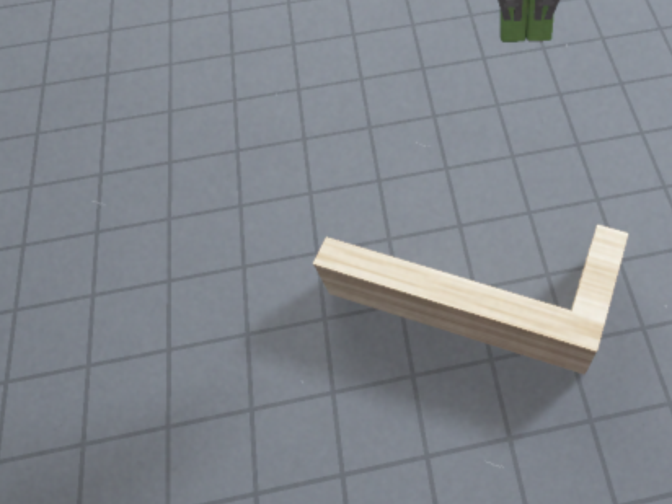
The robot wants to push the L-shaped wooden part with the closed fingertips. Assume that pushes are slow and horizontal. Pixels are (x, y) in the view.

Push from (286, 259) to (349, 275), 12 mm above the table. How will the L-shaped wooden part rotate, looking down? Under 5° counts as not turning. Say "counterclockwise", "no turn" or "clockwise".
no turn
